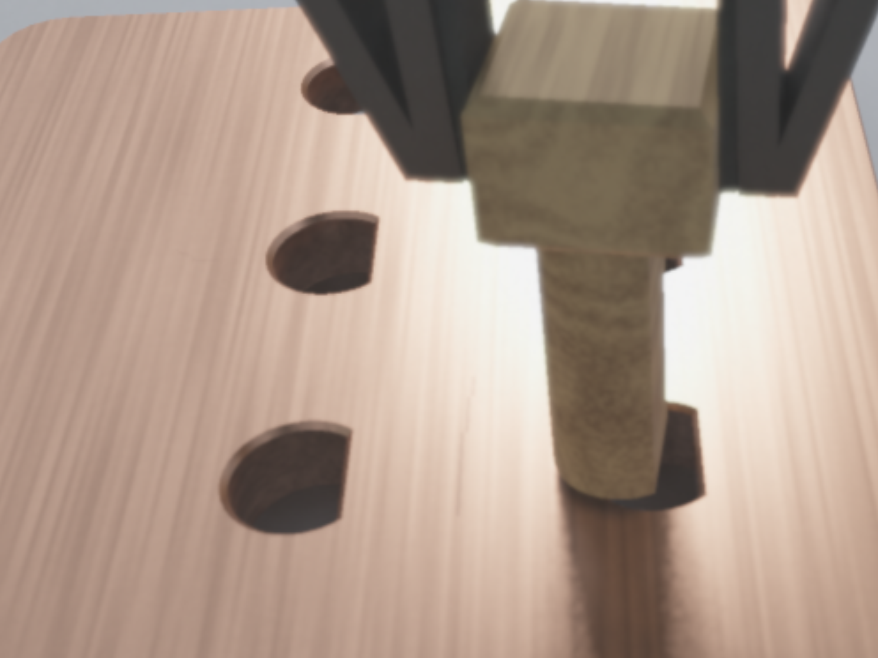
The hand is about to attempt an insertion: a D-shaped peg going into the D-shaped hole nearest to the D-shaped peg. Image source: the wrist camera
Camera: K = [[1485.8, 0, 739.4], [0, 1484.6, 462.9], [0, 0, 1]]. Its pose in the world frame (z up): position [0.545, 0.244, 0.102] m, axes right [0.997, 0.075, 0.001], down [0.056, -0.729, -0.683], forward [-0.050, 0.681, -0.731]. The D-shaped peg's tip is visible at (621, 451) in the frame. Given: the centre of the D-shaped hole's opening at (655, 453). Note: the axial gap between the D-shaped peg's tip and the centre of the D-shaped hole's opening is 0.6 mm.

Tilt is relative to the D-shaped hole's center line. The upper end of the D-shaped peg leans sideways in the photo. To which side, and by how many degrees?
Right, 2°

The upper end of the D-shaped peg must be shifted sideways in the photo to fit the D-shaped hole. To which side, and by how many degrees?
Left, 2°

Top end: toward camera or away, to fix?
toward

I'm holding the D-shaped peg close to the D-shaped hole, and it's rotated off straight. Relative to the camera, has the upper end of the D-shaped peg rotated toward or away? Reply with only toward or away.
away

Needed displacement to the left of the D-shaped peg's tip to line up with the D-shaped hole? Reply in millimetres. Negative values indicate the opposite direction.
-3

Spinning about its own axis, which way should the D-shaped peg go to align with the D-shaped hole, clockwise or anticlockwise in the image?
It should go anticlockwise.

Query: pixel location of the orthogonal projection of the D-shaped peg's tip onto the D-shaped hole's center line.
(654, 448)

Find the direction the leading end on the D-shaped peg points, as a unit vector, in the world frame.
[-0.01, -0.08, -1.00]

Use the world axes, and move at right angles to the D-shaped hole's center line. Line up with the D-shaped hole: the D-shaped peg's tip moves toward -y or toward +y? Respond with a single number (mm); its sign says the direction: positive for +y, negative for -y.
1

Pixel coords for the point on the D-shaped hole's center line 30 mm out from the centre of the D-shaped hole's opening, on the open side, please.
(637, 151)

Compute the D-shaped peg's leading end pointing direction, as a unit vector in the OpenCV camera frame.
[-0.02, 0.74, 0.68]

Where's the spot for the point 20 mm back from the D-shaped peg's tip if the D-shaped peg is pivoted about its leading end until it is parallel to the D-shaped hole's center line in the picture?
(606, 262)

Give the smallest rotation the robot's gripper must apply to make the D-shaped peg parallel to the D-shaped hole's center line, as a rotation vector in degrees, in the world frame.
[4, -1, 0]
